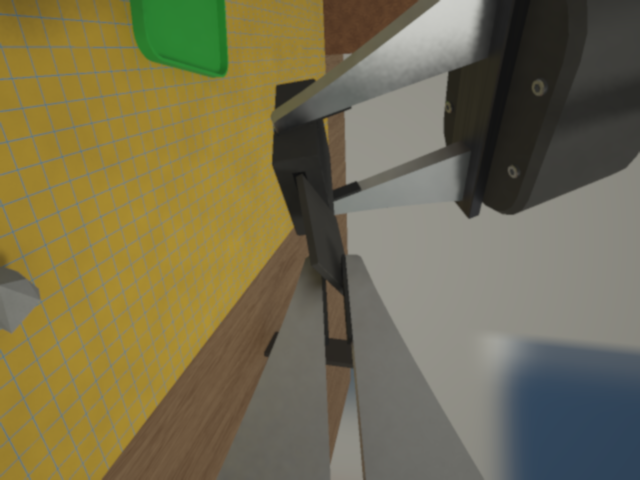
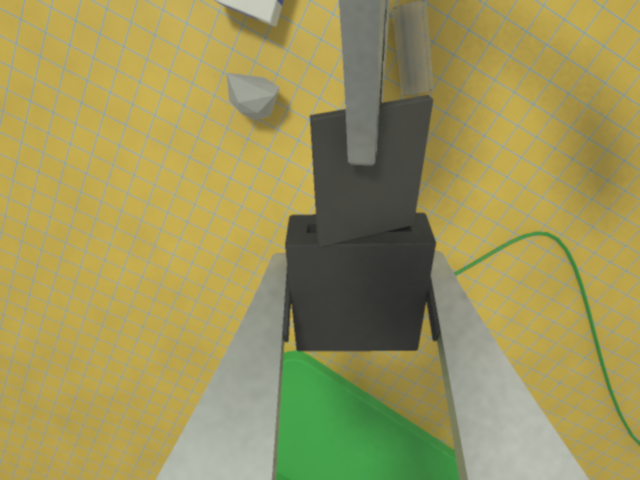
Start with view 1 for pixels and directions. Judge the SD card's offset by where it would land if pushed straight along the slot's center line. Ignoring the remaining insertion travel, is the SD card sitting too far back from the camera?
No.
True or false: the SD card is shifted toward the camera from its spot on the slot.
True
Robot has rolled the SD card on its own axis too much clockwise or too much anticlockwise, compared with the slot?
anticlockwise
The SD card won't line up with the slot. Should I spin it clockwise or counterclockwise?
Spin it 17° clockwise.
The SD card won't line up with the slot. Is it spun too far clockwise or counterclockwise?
It's spun 17° too far counterclockwise.
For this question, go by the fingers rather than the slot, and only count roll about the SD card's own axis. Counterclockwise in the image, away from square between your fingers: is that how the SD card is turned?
Yes
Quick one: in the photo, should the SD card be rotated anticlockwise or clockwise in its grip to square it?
It should be rotated clockwise in its grip.
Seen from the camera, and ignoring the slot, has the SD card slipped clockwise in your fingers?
No
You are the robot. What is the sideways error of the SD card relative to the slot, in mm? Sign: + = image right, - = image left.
+3.4 mm
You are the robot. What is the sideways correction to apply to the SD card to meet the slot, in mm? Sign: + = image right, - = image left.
-3.4 mm
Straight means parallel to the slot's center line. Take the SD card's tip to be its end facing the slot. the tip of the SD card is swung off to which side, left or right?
left
